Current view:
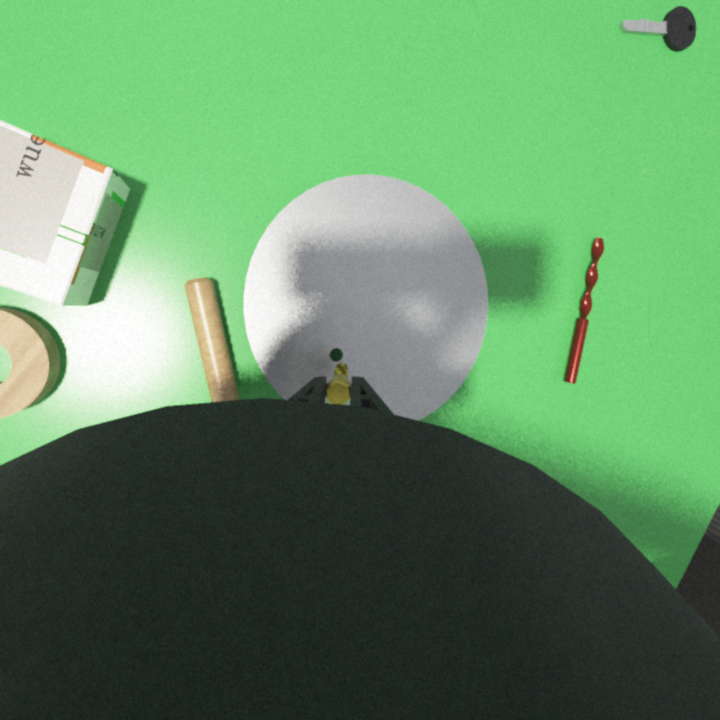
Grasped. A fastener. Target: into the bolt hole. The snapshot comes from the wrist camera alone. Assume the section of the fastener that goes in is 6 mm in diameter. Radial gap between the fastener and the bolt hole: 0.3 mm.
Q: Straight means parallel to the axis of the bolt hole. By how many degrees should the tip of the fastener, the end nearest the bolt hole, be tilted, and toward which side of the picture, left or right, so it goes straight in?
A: 16° to the left
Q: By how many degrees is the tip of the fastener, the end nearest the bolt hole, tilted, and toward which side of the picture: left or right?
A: 16° to the right
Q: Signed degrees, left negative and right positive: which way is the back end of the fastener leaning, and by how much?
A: -16°
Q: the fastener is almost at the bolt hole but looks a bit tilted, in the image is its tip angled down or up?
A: its tip is angled up.
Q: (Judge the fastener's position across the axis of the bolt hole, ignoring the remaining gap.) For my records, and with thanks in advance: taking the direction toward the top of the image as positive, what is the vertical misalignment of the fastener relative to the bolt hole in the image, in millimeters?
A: -5.2 mm
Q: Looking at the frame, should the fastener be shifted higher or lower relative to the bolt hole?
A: Higher
